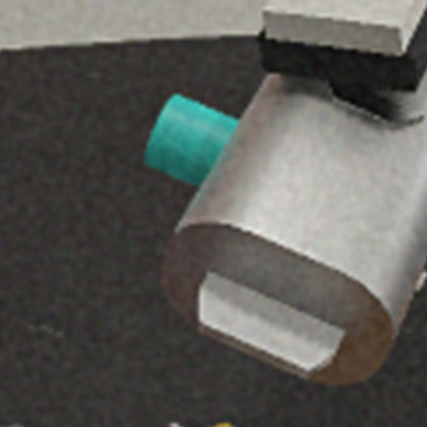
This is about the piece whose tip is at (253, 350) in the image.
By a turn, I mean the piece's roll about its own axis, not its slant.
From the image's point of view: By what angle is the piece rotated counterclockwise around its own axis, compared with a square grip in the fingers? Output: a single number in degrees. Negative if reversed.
-21
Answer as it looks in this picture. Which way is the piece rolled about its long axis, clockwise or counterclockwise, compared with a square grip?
Clockwise
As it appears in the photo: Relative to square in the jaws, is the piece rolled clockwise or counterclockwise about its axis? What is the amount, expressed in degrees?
Clockwise, 21 deg
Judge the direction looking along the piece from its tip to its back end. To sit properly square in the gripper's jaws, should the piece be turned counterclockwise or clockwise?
Counterclockwise
